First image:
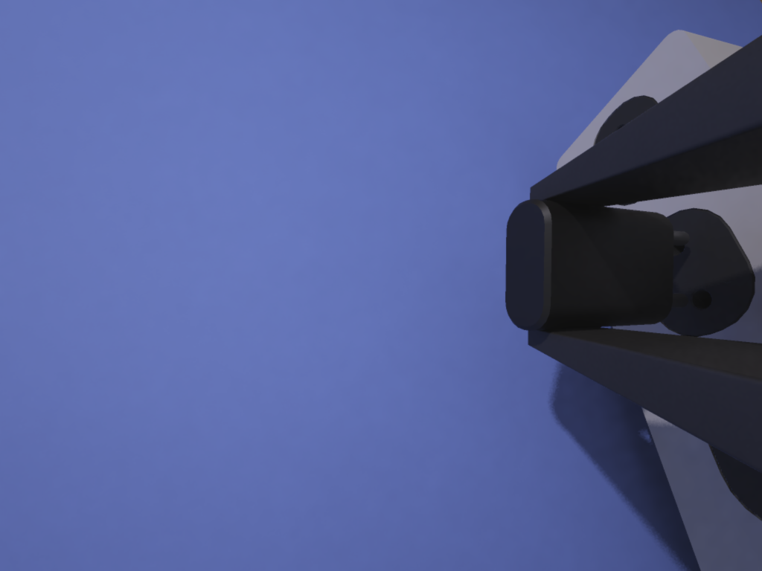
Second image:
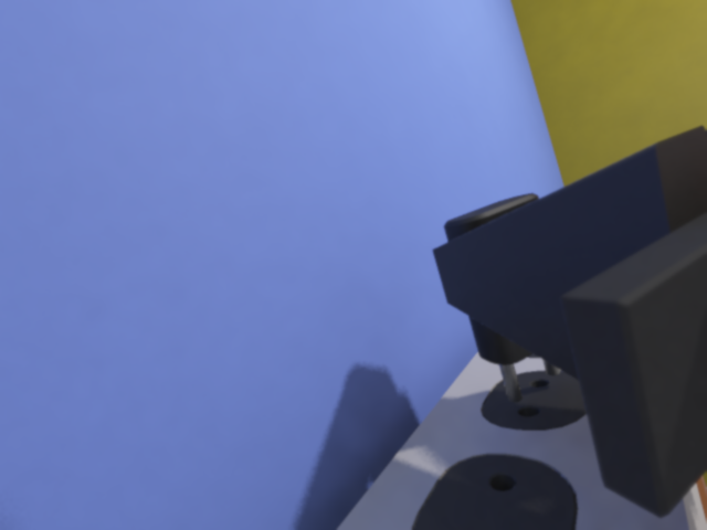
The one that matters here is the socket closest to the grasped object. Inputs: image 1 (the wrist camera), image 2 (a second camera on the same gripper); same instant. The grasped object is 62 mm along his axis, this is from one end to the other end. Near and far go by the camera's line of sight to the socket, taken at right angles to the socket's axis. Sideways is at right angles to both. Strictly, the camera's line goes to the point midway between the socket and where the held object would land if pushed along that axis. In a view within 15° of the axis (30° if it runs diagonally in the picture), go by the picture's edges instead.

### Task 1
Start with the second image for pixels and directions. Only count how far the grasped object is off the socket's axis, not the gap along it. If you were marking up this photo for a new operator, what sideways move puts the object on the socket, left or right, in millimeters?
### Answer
Left, 1.2 mm
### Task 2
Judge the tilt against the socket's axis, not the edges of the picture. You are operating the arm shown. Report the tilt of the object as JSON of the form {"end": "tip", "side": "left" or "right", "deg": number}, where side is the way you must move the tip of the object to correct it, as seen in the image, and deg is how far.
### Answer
{"end": "tip", "side": "right", "deg": 3.5}
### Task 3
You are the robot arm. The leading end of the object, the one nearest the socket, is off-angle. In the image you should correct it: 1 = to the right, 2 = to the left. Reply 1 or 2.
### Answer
1
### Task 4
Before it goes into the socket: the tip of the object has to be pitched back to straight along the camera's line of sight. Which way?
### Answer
Toward the lens
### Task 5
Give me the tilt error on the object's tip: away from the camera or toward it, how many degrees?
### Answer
Away from the camera, 7.2°
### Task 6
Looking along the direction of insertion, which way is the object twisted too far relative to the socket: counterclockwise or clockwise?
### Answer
clockwise
